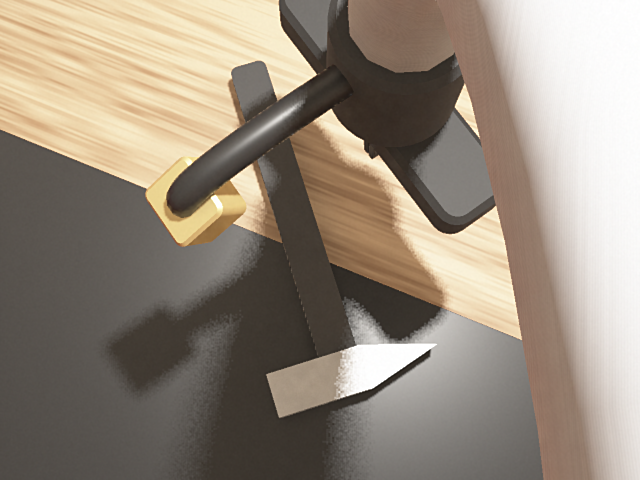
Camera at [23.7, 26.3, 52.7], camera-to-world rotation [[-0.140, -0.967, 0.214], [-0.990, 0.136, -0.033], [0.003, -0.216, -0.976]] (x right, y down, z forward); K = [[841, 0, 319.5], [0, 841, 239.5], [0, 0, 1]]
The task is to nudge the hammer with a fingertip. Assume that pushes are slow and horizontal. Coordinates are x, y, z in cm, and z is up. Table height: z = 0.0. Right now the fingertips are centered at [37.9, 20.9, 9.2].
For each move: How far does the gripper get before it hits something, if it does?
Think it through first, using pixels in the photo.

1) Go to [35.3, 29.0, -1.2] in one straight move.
Path of the gripper's tip: [378, 147] to [251, 252]
Height above the table: 9.2 cm to -1.2 cm
After 9.4 cm, a finger hits the hammer at [289, 215].
Answer: About 9.4 cm
